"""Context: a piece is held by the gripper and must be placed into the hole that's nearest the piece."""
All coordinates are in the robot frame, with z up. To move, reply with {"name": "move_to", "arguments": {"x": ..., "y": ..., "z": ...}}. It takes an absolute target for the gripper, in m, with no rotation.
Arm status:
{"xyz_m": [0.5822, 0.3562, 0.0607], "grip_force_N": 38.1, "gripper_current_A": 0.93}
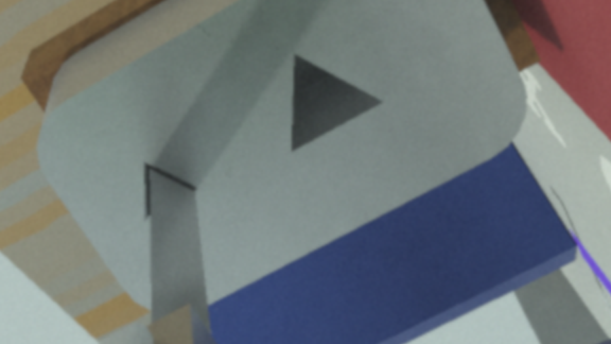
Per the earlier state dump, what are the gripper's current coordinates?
[0.5822, 0.3562, 0.0607]

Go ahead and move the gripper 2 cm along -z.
{"name": "move_to", "arguments": {"x": 0.5822, "y": 0.3562, "z": 0.0407}}
